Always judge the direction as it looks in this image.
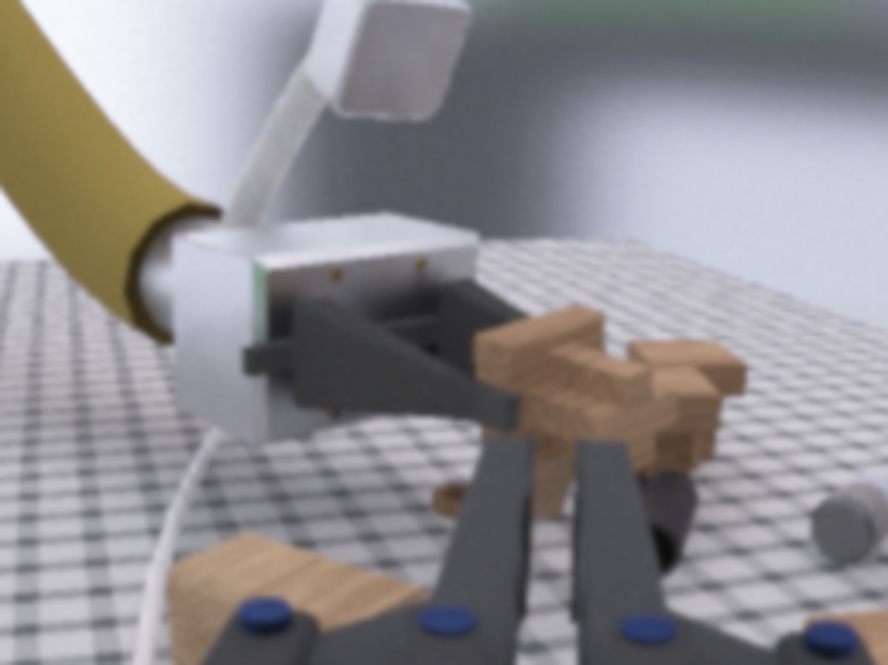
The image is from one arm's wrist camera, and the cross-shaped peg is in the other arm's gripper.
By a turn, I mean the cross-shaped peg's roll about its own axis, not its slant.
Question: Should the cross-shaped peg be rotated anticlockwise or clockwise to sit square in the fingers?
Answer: Clockwise
